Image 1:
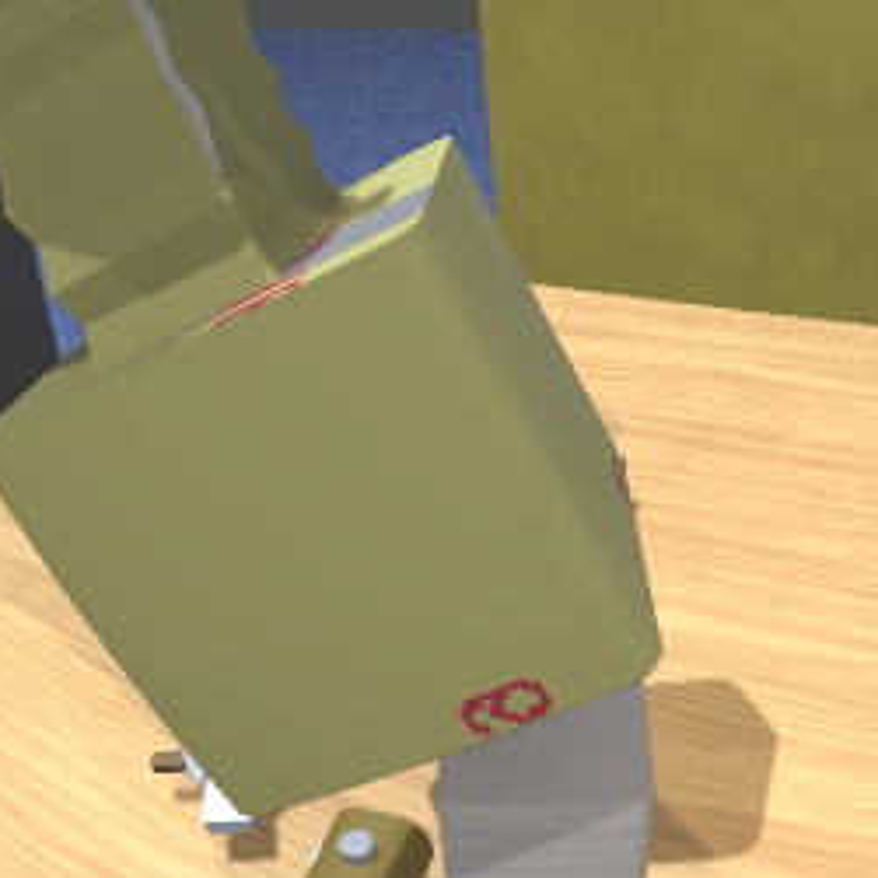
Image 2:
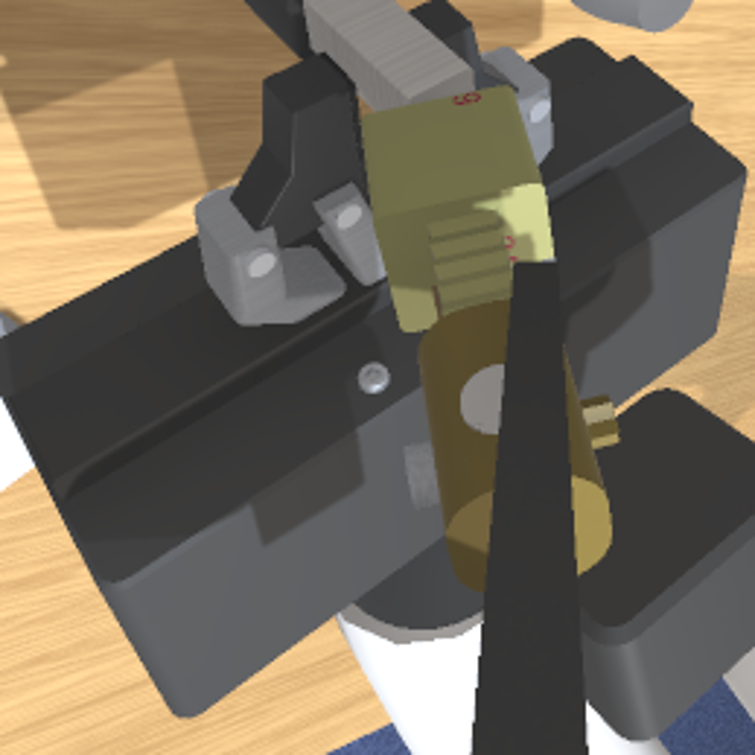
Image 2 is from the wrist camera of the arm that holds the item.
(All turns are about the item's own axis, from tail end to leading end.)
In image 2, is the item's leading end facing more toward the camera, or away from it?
away
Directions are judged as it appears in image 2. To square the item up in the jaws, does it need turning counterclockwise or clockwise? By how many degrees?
6° clockwise
